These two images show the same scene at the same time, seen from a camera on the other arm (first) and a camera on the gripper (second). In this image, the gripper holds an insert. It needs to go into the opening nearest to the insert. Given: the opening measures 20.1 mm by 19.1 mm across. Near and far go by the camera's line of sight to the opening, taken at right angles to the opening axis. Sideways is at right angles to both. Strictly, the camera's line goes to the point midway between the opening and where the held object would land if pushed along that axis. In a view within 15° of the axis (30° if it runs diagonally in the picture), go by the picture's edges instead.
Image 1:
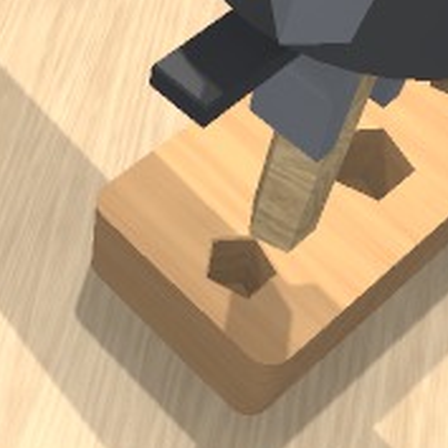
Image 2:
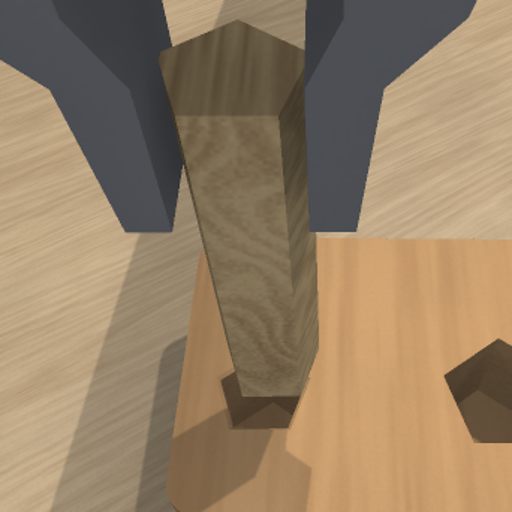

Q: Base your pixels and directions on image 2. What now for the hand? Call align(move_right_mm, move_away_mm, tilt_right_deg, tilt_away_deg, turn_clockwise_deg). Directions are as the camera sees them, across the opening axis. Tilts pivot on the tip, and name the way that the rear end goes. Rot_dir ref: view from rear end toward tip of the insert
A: align(-3.3, 5.9, 0, 0, 1)

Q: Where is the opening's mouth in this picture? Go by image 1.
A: (240, 264)

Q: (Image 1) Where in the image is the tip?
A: (279, 222)

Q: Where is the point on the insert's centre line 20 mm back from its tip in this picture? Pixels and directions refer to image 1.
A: (294, 180)

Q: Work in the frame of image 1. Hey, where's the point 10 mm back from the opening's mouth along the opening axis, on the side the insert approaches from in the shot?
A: (245, 246)

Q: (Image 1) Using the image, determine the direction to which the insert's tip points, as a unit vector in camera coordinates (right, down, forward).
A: [0.01, 0.59, 0.81]

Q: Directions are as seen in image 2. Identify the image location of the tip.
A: (273, 360)

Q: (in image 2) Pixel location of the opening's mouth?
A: (262, 391)

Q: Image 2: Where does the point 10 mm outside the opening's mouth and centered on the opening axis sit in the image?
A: (258, 371)

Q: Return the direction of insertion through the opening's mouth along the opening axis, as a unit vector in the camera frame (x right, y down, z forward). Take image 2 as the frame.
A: [0.00, 0.55, 0.83]

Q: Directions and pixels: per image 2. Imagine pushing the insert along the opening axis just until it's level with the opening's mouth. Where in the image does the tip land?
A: (280, 412)

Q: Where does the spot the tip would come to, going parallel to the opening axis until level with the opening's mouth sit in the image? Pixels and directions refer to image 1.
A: (264, 267)
